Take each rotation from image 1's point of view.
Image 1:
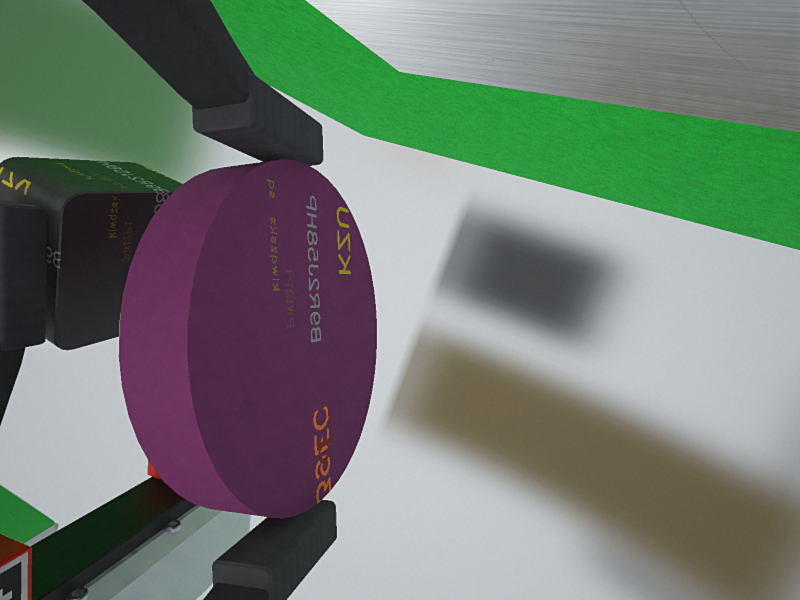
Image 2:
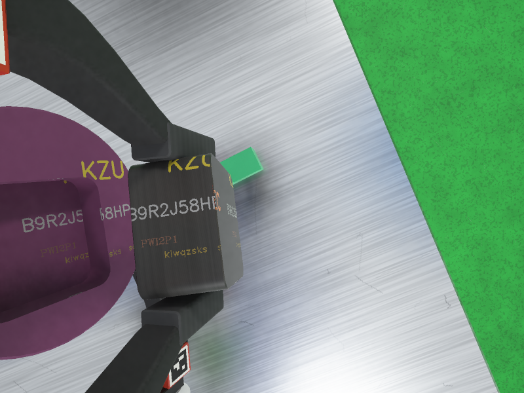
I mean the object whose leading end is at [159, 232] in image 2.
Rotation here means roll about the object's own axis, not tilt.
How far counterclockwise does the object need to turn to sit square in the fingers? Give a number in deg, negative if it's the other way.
-8
